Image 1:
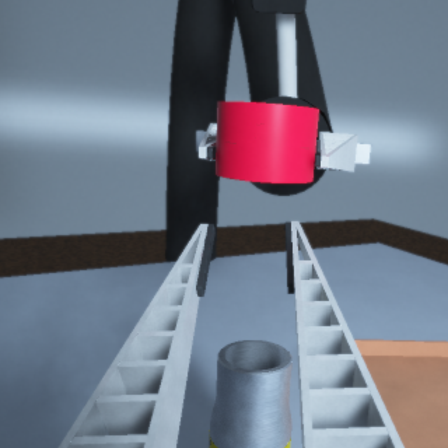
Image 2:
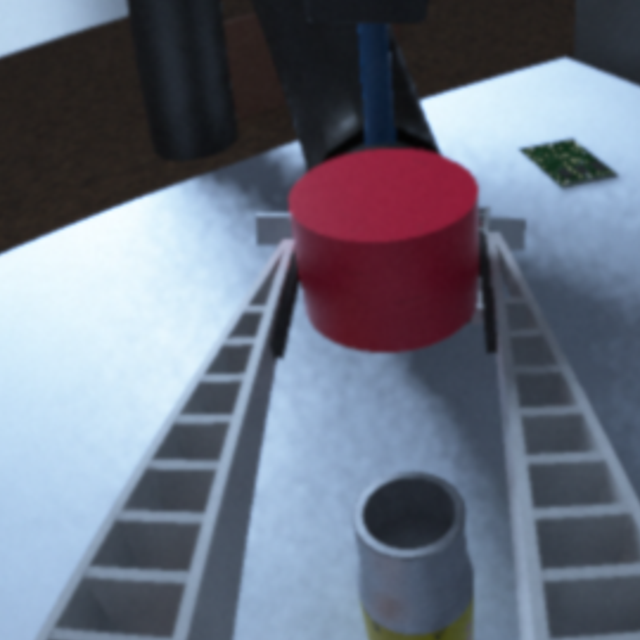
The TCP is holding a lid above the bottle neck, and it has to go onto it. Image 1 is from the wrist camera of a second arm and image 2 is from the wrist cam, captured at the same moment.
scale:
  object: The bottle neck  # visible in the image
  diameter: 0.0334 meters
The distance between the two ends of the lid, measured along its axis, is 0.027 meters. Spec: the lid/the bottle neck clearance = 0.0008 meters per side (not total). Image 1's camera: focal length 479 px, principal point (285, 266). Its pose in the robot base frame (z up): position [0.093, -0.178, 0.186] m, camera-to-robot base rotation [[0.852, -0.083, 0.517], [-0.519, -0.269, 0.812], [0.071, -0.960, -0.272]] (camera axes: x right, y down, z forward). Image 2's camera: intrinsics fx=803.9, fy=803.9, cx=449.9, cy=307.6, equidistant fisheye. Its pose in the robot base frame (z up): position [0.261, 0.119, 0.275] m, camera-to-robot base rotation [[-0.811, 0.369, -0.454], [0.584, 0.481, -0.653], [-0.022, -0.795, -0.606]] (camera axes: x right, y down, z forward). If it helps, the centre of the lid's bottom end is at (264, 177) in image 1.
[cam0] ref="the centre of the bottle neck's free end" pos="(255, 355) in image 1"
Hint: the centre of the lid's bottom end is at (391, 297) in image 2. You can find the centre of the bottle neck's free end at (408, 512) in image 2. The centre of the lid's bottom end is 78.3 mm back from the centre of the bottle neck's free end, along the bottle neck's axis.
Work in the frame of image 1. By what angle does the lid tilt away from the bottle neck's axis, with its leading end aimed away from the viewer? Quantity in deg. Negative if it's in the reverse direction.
0

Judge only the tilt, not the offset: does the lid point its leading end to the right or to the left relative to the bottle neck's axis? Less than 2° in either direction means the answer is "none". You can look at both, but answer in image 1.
none

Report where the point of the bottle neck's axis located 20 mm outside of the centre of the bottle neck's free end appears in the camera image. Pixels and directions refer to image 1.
(257, 313)

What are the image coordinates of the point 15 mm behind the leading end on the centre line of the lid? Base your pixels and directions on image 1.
(266, 139)

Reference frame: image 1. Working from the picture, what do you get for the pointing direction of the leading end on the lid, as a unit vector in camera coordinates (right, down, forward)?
[-0.07, 0.96, 0.27]

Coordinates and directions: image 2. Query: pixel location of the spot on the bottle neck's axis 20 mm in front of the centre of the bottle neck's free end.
(404, 467)

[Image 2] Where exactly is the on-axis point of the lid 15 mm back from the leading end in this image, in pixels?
(387, 241)

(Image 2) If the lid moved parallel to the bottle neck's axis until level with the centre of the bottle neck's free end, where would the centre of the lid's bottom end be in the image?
(410, 514)

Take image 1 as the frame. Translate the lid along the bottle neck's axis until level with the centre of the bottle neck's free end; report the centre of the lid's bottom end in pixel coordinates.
(254, 354)
